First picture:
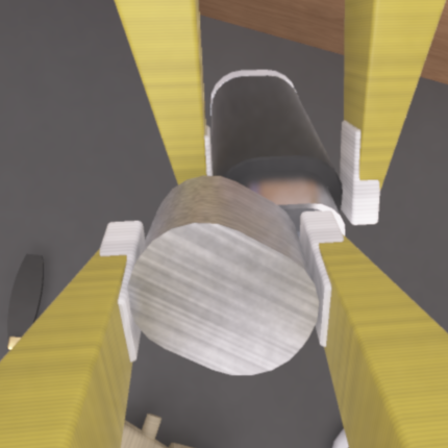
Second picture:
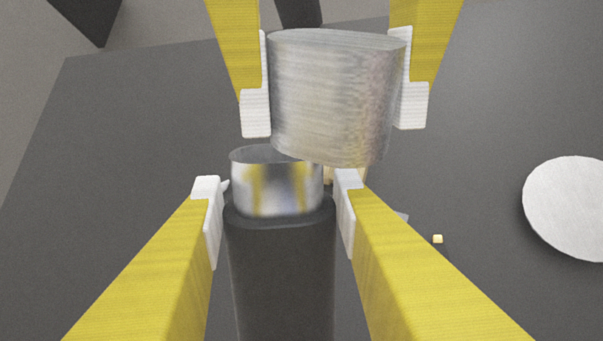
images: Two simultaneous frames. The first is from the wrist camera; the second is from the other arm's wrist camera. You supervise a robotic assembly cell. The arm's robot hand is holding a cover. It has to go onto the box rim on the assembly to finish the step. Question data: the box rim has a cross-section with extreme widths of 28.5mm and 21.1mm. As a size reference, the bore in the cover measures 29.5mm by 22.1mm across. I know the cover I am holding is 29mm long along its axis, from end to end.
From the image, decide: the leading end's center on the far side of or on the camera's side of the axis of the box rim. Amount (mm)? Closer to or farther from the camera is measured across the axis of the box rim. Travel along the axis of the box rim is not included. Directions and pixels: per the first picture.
5.9 mm to the camera's side
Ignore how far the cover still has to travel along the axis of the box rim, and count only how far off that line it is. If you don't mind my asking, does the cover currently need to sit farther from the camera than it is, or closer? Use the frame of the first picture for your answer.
farther
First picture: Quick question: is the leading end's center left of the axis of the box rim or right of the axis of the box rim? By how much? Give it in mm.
14.6 mm left
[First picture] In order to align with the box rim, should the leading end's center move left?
no
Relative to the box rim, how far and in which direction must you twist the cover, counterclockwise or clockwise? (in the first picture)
Twist it 32° counterclockwise.
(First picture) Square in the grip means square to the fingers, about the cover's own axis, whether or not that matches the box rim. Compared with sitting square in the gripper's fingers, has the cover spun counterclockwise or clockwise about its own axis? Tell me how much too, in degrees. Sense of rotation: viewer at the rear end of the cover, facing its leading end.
32° clockwise
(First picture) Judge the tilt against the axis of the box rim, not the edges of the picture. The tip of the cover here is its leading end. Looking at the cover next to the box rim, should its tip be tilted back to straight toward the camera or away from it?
Its tip should be tilted back toward the camera.
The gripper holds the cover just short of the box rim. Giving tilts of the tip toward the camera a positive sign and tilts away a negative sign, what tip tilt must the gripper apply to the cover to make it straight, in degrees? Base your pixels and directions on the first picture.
+12°
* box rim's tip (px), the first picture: (288, 240)
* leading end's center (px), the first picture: (226, 238)
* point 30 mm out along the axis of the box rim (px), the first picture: (310, 331)
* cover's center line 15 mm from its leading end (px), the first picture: (225, 268)
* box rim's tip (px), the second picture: (276, 151)
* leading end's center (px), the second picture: (328, 142)
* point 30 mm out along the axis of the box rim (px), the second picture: (270, 46)
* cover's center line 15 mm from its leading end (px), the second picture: (331, 91)
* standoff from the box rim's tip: 3.4 mm
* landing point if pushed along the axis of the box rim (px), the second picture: (328, 153)
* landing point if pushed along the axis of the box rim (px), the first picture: (225, 230)
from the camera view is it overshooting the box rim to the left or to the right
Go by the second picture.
to the right
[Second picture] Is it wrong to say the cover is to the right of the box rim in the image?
No
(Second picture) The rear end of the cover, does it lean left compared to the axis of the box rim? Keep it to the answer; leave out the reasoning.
no
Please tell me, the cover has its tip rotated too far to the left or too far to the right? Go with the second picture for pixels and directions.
Too far to the left.
